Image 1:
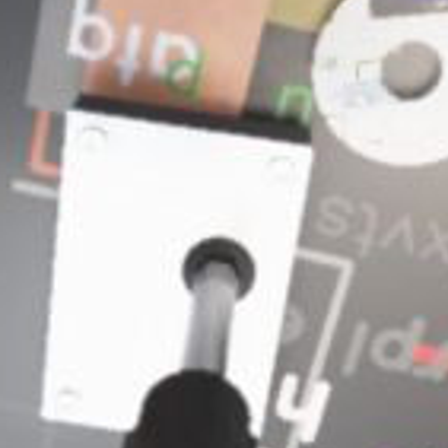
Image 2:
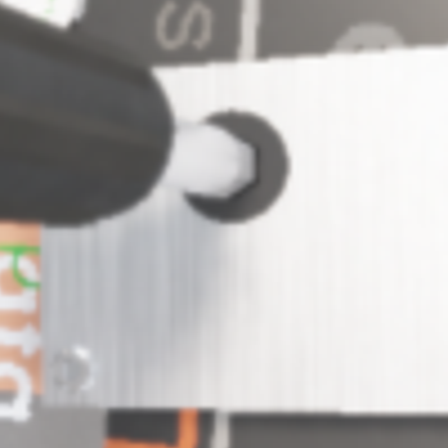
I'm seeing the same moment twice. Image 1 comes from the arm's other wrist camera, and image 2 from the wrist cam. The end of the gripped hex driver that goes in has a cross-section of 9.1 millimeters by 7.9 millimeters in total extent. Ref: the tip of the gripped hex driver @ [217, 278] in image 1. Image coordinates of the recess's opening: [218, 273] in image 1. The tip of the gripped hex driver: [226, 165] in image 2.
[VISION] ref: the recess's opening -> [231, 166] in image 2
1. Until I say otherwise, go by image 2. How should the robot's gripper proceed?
It's lined up and straight, so guide it straight in.
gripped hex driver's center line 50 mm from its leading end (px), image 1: [198, 402]
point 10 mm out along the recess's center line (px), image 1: [215, 293]
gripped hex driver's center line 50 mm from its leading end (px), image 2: [107, 137]
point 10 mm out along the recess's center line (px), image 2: [211, 161]
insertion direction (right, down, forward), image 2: [0.44, 0.01, 0.90]
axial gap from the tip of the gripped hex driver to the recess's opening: 2.7 mm
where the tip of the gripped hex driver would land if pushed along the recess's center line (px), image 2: [231, 166]
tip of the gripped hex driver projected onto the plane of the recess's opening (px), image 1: [218, 273]
